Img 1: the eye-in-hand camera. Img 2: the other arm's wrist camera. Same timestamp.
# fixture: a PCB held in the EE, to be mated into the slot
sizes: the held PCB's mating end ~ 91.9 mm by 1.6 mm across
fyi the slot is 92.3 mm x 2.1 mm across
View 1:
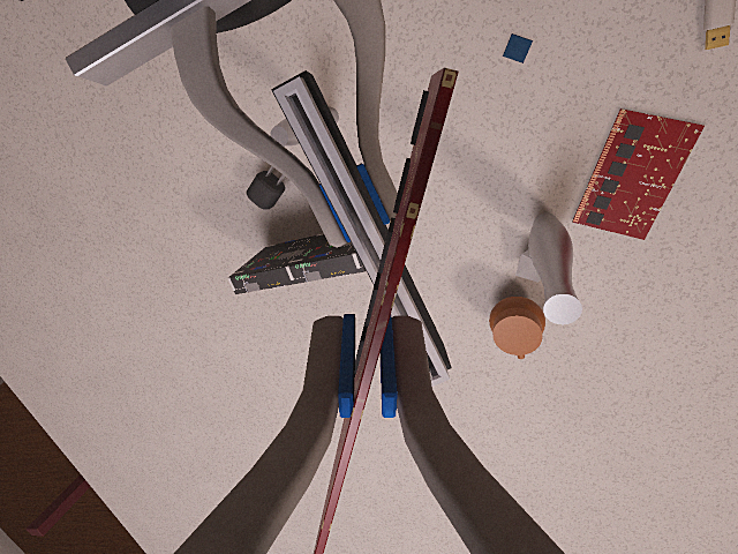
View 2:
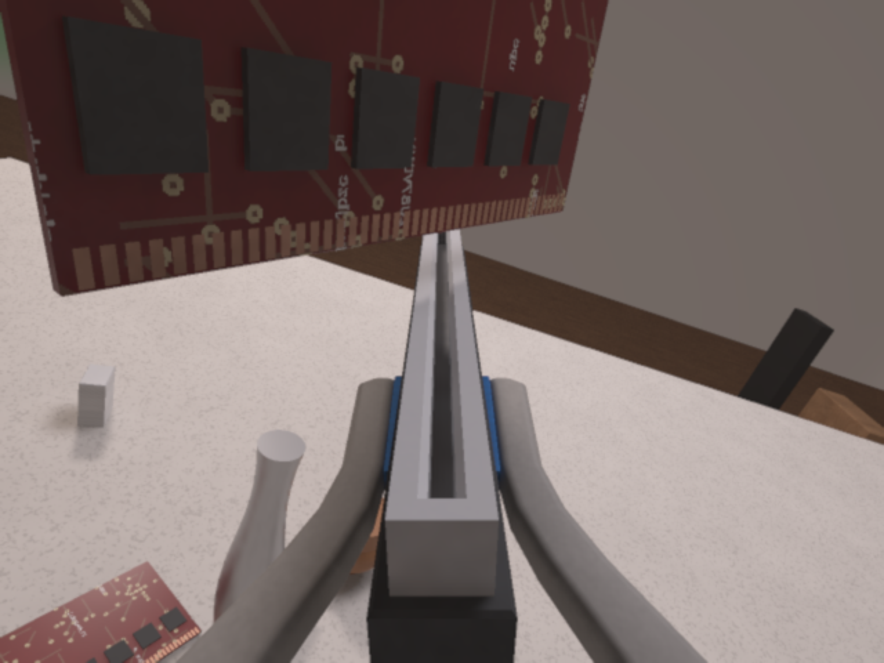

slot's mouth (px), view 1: (372, 252)
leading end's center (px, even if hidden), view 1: (386, 260)
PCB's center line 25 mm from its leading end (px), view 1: (378, 302)
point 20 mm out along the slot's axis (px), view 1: (373, 278)
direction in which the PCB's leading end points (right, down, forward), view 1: [0.11, -0.40, 0.91]
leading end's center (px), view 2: (418, 234)
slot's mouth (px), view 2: (442, 282)
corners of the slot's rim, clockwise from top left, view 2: (437, 221), (446, 221), (455, 474), (428, 474)
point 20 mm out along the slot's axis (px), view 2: (442, 142)
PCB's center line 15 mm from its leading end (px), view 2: (430, 127)
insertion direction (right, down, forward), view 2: [0.00, 0.91, 0.40]
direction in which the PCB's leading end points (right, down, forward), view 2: [-0.12, 0.91, 0.40]
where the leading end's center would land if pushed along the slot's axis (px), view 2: (419, 279)
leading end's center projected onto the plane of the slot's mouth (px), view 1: (385, 252)
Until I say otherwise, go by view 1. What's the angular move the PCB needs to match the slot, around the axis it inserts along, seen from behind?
38.9 degrees counterclockwise
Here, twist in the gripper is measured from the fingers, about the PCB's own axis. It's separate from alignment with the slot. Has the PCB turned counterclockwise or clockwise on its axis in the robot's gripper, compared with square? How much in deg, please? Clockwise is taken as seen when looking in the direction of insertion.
12.7° clockwise
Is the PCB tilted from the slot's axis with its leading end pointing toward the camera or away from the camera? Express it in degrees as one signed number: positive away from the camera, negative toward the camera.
-2.4
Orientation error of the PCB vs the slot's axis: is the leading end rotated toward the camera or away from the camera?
toward
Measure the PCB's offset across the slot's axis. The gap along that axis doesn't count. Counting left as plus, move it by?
3.8 mm
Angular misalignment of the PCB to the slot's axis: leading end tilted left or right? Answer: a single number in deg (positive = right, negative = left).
6.7
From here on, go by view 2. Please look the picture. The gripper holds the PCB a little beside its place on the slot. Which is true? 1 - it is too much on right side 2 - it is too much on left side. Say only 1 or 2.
2
